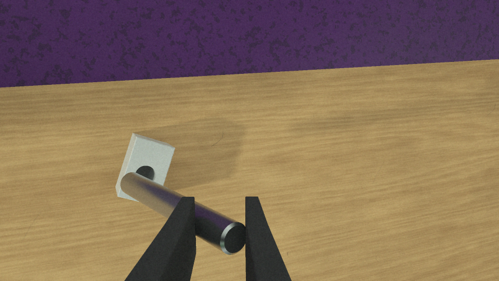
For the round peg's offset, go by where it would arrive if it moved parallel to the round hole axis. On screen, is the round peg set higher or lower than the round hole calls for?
higher
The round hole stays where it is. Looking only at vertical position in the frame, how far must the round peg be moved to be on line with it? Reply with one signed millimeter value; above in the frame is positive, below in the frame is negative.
-2.0 mm
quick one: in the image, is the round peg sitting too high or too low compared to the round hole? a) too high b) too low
a
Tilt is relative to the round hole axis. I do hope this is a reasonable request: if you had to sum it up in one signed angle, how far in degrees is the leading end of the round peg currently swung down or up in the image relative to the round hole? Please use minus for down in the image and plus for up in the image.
+3°
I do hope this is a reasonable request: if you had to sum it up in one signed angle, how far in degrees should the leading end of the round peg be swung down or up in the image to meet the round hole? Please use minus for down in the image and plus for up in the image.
-3°
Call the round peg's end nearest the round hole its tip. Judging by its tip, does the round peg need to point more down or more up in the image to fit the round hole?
down
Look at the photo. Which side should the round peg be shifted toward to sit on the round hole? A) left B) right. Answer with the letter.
B
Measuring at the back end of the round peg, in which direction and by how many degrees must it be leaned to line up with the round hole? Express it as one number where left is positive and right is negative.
+18°
